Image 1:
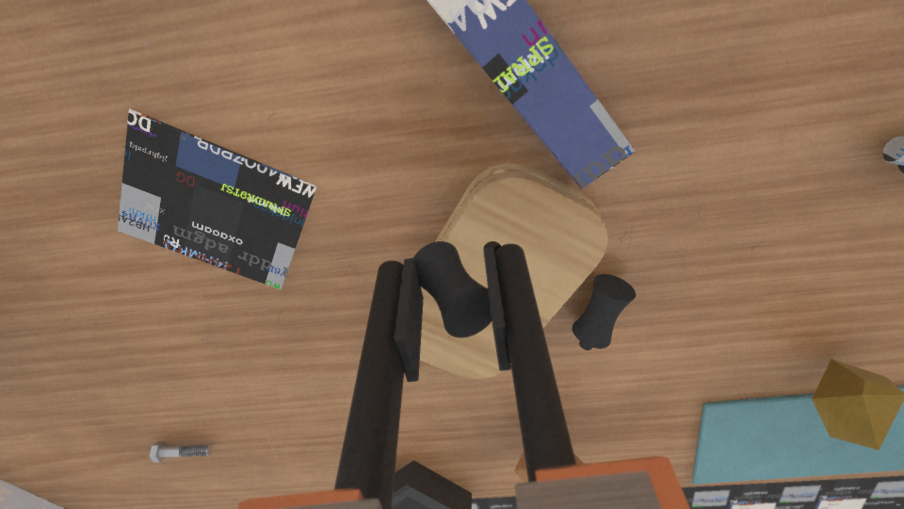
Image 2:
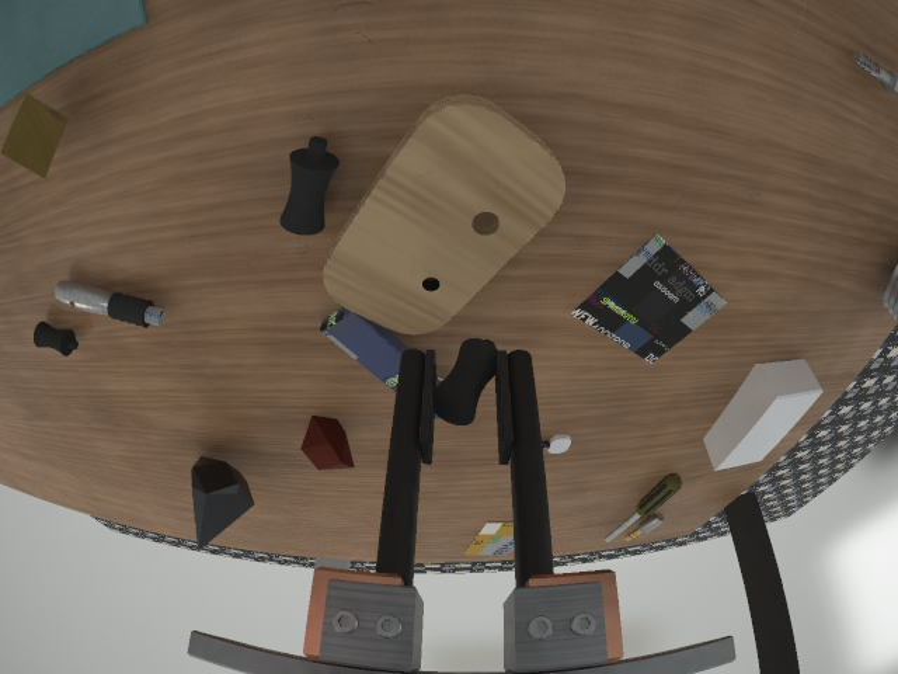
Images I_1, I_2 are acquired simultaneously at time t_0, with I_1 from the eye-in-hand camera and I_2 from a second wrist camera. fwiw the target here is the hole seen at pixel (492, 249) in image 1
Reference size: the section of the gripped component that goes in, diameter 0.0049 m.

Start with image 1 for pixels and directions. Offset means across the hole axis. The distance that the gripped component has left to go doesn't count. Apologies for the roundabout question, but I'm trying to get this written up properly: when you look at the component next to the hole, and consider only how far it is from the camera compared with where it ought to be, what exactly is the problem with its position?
It's too close to the camera
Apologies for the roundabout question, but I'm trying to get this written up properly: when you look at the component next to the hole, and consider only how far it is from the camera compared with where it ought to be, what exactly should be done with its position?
Move it farther from the camera
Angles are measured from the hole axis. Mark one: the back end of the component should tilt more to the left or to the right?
left
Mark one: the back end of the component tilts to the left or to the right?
right
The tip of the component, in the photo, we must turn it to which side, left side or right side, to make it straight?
right
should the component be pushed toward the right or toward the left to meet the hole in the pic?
toward the right
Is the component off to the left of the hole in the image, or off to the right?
It's off to the left.
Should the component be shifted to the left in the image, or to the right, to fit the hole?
It should be shifted to the right.
